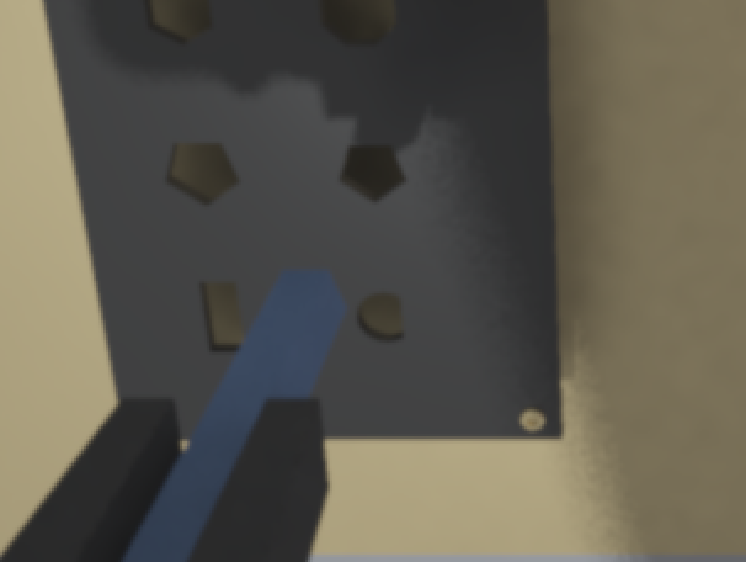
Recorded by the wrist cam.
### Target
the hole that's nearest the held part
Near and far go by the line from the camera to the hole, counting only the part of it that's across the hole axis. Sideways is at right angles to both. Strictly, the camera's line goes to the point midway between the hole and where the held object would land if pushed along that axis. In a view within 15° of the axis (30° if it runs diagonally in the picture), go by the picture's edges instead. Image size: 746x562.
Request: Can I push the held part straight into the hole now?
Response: Yes. It's lined up and straight, so slide it straight in.
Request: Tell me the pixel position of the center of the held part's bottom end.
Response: [308, 297]
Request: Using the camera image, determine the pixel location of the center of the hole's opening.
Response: [372, 171]
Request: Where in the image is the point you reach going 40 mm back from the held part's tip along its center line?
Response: [212, 494]
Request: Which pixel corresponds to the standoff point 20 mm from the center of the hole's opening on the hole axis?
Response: [343, 228]
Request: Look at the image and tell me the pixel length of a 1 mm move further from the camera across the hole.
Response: 5.0
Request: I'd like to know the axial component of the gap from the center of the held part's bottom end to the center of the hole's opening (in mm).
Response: 40.1 mm
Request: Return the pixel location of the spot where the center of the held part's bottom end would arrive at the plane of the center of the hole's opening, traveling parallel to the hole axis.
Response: [371, 171]
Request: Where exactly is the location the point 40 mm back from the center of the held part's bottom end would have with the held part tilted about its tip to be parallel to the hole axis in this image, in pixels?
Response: [211, 493]
